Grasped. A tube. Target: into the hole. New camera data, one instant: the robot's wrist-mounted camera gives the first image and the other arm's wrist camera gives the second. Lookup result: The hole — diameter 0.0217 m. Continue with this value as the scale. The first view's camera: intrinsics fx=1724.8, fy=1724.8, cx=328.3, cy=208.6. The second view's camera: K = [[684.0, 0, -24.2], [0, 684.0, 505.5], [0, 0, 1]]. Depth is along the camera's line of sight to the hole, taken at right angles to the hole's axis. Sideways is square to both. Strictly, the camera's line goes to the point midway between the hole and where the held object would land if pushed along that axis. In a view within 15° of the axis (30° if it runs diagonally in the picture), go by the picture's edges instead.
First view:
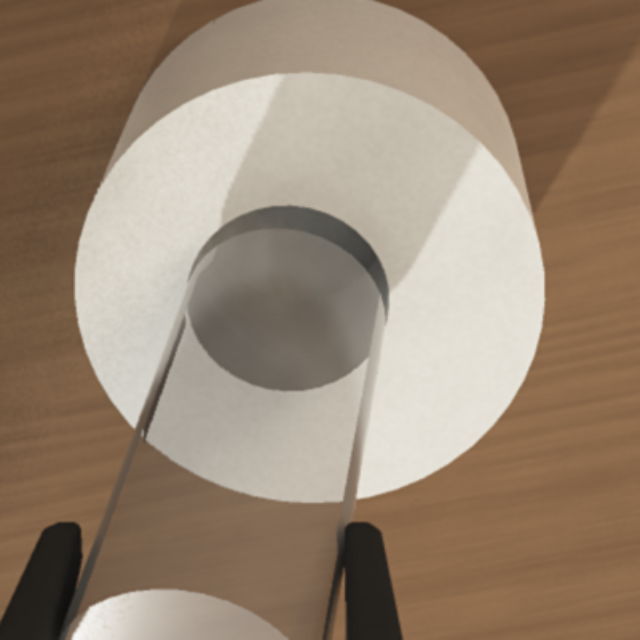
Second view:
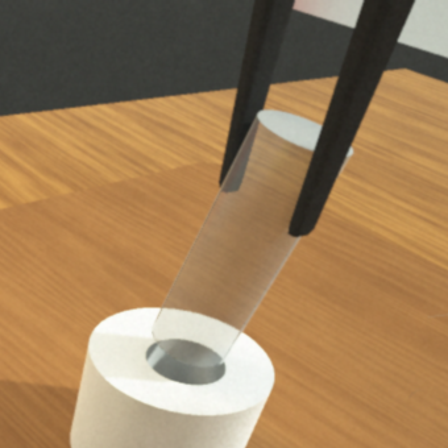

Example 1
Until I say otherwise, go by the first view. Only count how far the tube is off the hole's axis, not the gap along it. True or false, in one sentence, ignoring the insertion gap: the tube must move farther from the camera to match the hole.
True, it must move farther from the camera.

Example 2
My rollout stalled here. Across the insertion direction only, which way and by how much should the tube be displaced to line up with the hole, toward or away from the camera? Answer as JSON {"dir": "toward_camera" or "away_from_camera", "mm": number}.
{"dir": "away_from_camera", "mm": 1}

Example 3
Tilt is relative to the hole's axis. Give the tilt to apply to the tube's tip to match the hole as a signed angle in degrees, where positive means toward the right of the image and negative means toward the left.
-4.6°

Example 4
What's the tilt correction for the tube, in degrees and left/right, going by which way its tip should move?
4.6° left

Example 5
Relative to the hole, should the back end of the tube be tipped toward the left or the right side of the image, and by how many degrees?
Toward the right side, 4.6 degrees

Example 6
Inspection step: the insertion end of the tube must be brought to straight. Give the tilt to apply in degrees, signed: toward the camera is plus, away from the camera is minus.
-9.1°
